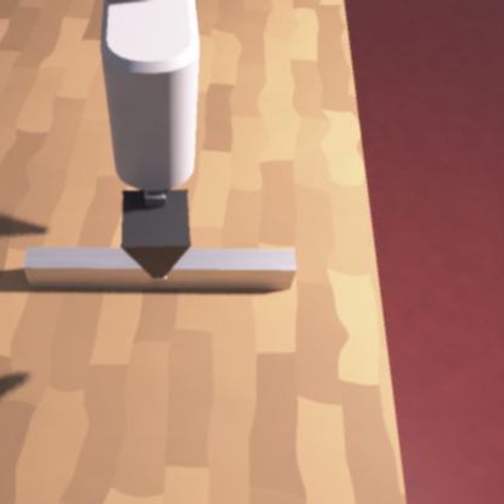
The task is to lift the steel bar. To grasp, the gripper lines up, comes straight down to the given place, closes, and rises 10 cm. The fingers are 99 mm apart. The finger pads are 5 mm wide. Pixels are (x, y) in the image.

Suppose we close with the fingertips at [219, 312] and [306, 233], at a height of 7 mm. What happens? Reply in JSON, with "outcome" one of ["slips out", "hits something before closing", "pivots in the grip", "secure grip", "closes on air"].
{"outcome": "pivots in the grip"}
